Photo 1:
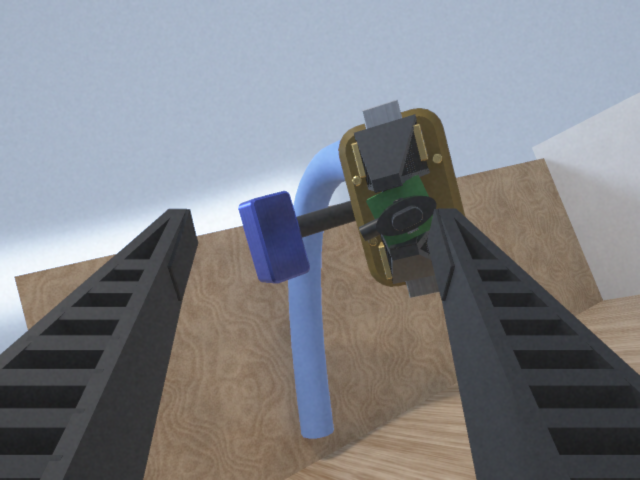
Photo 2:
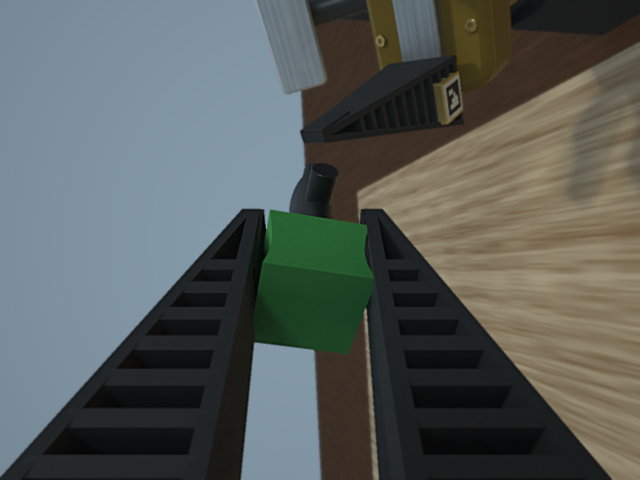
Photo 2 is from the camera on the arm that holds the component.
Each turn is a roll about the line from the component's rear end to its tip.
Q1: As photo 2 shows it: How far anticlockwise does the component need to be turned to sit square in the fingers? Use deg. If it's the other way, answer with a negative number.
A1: +12
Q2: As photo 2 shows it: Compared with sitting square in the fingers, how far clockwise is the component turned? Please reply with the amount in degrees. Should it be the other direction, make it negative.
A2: +12
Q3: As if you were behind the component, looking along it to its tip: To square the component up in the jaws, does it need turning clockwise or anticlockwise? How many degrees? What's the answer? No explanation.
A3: Anticlockwise, 12°
